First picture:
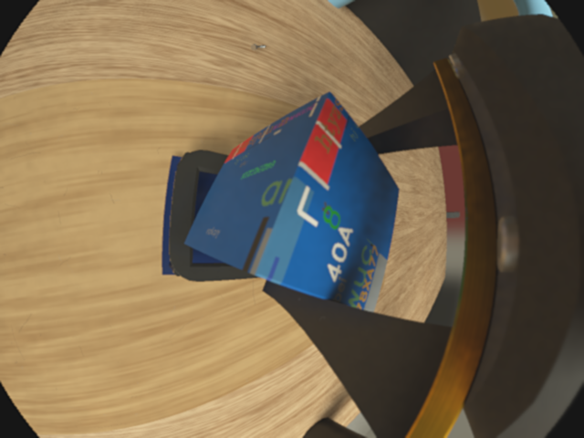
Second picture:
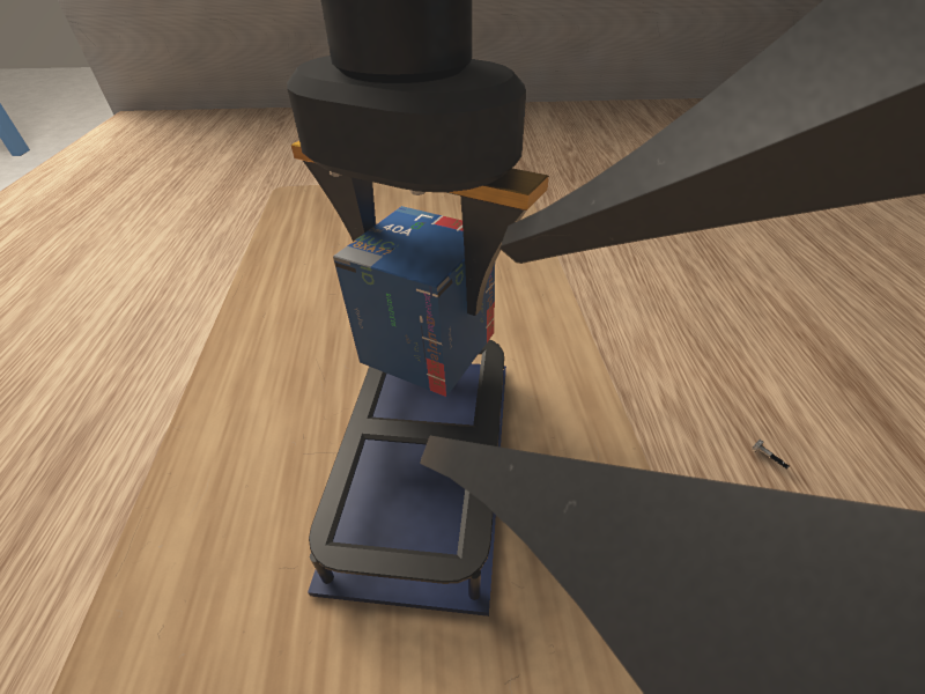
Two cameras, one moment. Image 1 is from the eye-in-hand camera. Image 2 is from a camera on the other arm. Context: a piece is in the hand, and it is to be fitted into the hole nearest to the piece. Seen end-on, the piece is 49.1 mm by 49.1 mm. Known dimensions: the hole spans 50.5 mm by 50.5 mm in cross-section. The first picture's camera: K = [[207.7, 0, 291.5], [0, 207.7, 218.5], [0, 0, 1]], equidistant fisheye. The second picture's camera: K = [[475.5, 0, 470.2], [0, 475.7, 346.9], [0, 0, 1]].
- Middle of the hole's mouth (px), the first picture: (236, 219)
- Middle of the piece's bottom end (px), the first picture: (250, 218)
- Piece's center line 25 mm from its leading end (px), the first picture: (281, 216)
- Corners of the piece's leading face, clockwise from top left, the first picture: (232, 149), (299, 199), (269, 279), (184, 243)
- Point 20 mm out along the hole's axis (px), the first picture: (253, 218)
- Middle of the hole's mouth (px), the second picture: (430, 381)
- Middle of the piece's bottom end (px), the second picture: (428, 348)
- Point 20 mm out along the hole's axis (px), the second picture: (428, 354)
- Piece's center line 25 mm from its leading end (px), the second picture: (424, 308)
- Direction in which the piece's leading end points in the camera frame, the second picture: [0.02, 0.74, 0.68]
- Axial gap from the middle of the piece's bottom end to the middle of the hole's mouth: 21.8 mm
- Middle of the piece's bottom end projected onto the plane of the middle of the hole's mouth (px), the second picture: (431, 377)
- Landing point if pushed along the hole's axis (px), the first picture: (231, 219)

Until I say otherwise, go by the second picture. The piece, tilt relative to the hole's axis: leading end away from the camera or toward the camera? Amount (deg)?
1° toward

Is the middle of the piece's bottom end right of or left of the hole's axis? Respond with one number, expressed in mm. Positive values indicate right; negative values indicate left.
0.8

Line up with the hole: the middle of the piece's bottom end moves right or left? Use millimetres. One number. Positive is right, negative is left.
-0.8

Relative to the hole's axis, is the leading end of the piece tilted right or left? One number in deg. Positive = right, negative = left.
1

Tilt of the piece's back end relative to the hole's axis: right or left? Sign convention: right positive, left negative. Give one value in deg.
-1

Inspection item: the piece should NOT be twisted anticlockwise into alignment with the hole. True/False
False

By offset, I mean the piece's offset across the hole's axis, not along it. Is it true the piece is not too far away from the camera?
No
